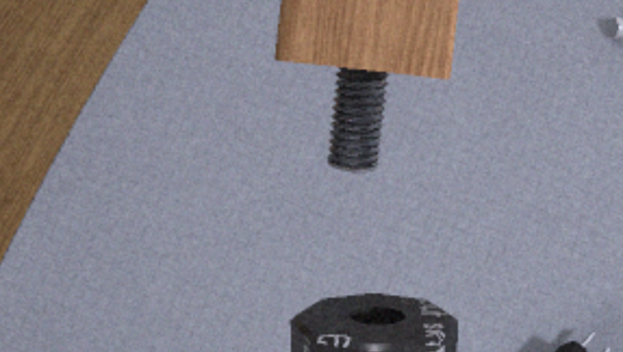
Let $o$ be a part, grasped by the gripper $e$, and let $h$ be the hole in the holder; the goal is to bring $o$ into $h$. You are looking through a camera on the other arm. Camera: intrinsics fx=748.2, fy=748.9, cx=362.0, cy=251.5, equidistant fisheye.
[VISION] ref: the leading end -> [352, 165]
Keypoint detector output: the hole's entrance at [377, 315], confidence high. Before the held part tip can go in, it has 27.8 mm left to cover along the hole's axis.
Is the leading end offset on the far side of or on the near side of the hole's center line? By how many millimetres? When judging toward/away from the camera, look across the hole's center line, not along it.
far side, 6.6 mm
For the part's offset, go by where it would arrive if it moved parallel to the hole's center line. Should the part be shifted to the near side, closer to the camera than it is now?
Yes
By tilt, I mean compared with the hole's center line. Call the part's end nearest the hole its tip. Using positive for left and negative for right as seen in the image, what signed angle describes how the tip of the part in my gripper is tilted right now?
6°
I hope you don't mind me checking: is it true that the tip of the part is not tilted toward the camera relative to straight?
Yes
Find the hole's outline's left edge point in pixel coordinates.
[349, 315]
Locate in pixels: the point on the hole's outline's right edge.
[405, 315]
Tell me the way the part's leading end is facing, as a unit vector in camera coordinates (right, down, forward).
[-0.11, 0.92, 0.39]
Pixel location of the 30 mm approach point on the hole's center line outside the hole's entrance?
[378, 158]
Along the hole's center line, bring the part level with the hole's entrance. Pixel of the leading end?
[352, 304]
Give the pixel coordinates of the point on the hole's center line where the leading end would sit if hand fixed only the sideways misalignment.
[378, 170]
